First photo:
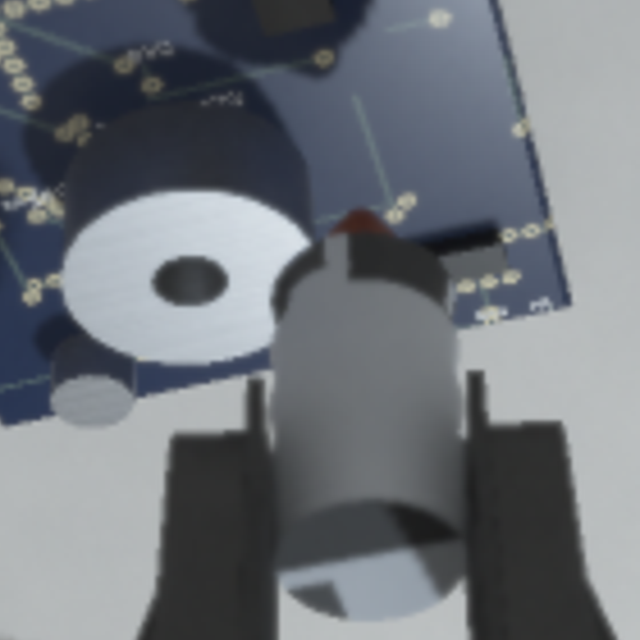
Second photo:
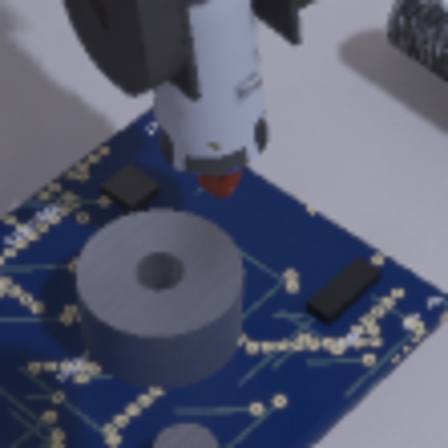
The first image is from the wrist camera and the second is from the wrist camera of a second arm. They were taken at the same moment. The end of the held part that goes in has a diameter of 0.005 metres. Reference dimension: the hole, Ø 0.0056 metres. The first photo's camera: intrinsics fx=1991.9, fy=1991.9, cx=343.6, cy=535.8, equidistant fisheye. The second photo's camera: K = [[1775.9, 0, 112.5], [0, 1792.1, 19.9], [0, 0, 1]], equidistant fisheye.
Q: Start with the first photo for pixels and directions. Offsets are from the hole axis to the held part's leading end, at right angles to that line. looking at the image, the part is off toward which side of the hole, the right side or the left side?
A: the right side
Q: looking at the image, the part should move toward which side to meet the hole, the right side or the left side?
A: the left side
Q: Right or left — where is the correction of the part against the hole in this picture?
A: Left
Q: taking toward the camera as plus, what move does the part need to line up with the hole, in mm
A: -6 mm
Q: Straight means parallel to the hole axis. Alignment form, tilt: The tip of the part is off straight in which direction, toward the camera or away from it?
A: The tip is off straight by 6° away from the camera.
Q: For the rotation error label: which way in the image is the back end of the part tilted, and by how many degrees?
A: Left, 3°
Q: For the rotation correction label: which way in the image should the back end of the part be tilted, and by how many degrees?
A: Right, 3°
